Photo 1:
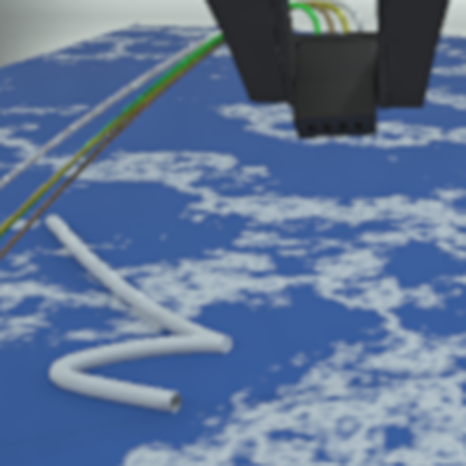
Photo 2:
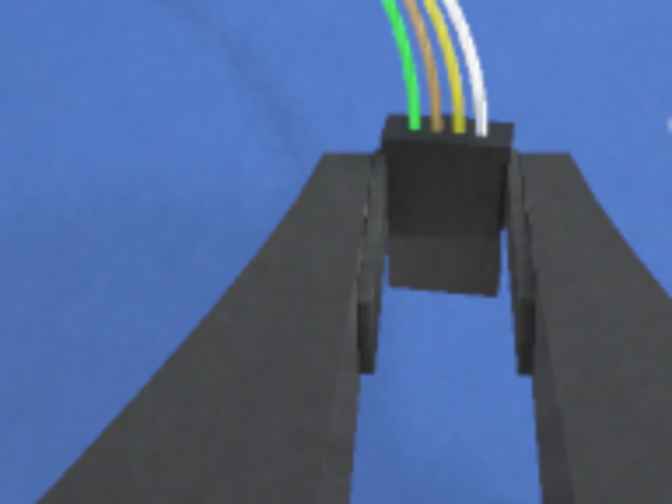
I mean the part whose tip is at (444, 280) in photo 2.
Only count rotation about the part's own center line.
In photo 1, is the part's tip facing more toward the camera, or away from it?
Toward

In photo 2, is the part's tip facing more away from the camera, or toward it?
Away

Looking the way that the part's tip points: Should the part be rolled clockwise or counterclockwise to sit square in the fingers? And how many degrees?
Counterclockwise, 7°
